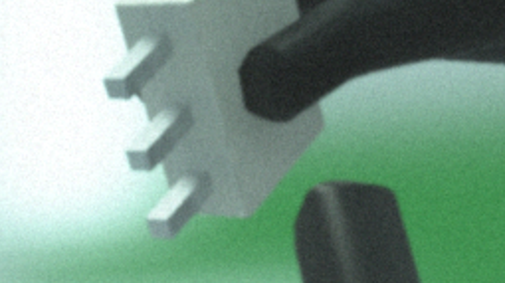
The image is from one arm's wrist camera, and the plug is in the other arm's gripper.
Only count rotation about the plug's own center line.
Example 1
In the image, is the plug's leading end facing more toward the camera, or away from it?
toward

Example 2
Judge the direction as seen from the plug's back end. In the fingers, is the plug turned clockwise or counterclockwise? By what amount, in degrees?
0 degrees
